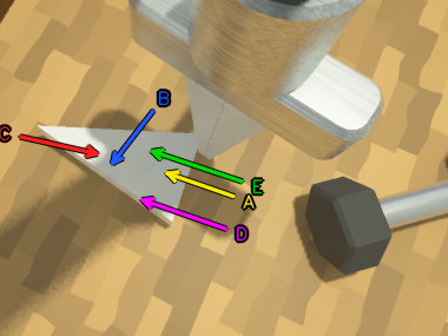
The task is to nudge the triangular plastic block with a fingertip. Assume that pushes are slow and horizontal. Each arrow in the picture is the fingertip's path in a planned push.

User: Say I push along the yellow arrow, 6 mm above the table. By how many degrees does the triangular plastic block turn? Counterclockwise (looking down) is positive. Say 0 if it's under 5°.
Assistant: 0
